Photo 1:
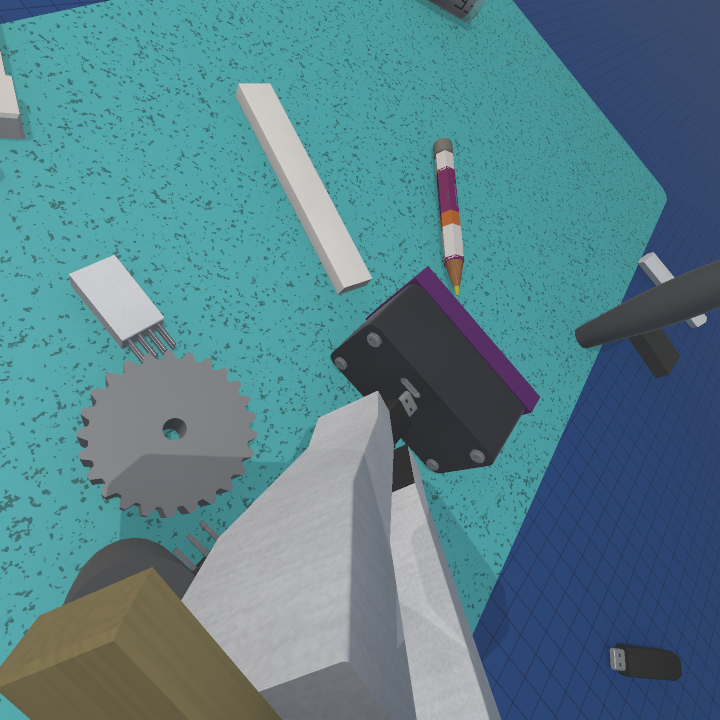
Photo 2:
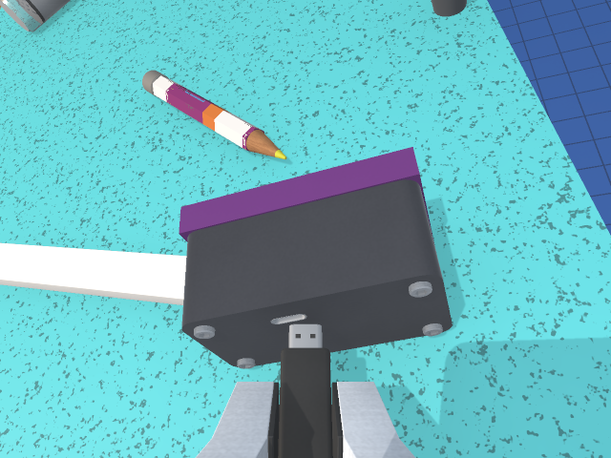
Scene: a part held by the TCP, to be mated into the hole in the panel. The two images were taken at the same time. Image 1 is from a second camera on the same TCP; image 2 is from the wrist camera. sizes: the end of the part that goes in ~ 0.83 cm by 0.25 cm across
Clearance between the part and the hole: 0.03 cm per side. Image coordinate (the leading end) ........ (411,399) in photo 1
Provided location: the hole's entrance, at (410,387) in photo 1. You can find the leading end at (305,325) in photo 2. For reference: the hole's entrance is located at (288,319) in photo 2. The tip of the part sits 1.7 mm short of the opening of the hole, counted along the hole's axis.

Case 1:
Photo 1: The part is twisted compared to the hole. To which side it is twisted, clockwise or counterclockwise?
Clockwise
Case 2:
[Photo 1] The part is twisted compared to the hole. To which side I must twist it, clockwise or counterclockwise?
Counterclockwise
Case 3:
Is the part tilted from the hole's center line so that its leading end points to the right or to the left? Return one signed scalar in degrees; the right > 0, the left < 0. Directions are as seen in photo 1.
3
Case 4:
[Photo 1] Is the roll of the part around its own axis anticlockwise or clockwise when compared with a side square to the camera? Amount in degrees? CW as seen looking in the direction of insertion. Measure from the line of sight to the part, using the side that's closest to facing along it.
32° clockwise
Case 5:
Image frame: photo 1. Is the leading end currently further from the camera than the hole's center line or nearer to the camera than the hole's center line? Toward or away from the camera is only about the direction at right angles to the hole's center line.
Further
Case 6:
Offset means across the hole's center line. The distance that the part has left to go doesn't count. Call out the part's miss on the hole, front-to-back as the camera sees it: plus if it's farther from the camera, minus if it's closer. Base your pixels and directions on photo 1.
+3 mm
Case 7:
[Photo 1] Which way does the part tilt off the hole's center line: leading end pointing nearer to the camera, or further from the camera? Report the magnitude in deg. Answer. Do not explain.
3° further
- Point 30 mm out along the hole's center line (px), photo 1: (361,447)
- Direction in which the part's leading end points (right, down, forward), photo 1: [0.62, -0.54, 0.57]
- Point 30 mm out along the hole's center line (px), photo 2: (295,444)
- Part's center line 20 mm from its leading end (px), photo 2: (305,406)
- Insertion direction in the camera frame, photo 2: [-0.07, -0.83, 0.55]
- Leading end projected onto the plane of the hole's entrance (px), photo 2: (305,319)
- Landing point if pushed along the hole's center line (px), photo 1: (413,396)
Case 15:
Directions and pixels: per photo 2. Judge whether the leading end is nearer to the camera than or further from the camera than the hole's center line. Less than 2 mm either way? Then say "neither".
neither
